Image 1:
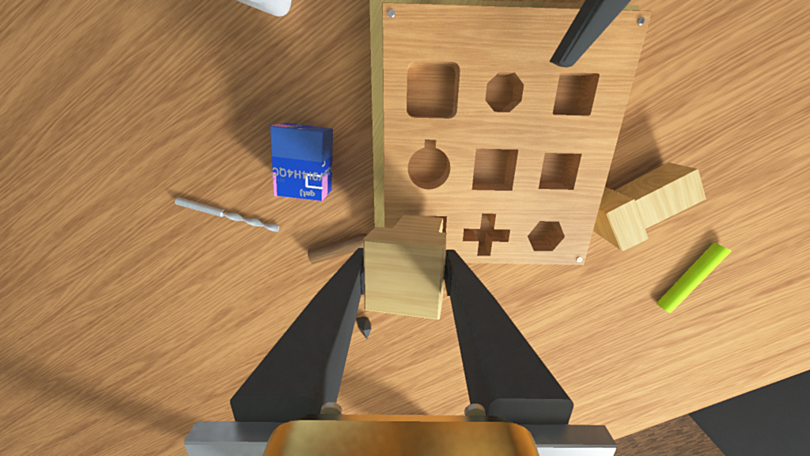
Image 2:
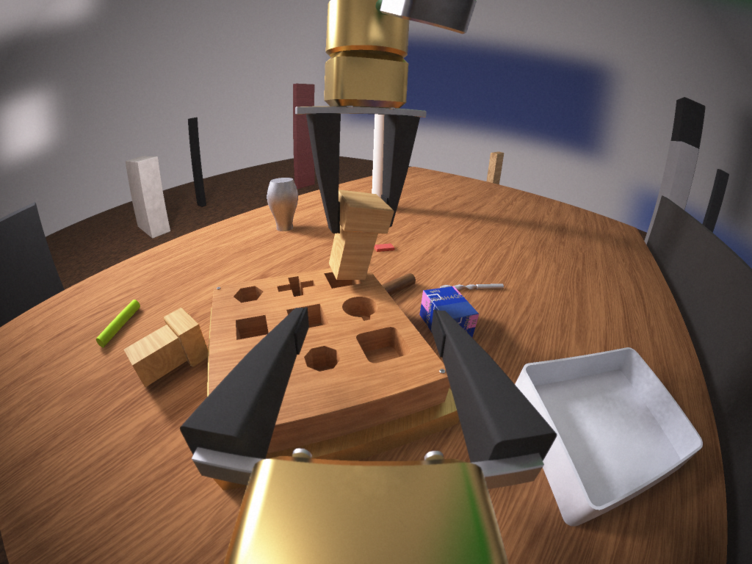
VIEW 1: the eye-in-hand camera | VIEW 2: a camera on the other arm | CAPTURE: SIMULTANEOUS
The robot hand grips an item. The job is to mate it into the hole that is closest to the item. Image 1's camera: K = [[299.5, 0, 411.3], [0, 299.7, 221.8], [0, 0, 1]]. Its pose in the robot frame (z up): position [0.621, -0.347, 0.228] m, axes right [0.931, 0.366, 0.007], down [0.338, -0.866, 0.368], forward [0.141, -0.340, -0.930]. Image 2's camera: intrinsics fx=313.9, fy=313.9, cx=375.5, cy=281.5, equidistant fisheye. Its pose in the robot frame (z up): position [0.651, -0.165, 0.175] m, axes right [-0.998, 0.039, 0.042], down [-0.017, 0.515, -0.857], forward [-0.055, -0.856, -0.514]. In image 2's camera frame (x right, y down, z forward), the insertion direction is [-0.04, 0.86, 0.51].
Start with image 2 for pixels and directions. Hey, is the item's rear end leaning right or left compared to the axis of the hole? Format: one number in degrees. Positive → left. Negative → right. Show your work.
Tip at (346, 271)
50 mm back along its center line: (358, 224)
If it were straight, that would be at (346, 222)
The difference has a component of 11.5 px right
At about 1.13 px/mm, that's 11.5 / 1.13 = 10.2 mm
Its rear end leans asin(10.2 / 50) = 12° that way, so its tip points left
=> -12

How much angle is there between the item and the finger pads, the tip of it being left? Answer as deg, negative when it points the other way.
+11

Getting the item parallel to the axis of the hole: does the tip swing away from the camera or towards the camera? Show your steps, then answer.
If it were straight, the item would be seen about 61° from end-on
It's seen about 59° from end-on
Its rear end leans 61 - 59 = 2° towards the camera, so its tip points away from the camera
=> towards
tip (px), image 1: (422, 235)
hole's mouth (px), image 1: (426, 234)
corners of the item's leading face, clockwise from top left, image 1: (403, 214), (443, 217), (440, 255), (402, 251)
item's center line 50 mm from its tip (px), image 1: (410, 261)
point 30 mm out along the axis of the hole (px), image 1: (428, 252)
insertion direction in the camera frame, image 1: [-0.01, -0.37, 0.93]
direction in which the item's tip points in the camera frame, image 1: [0.17, -0.27, 0.95]
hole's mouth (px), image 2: (342, 278)
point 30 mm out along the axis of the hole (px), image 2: (342, 250)
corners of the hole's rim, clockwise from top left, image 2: (323, 273), (352, 268), (362, 283), (331, 288)
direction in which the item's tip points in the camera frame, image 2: [-0.25, 0.82, 0.52]
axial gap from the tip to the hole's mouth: 8.5 mm
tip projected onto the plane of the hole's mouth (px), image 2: (346, 279)
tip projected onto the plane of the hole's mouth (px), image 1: (421, 230)

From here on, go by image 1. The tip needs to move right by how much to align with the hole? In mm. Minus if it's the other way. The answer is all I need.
+2.8

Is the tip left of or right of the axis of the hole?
left
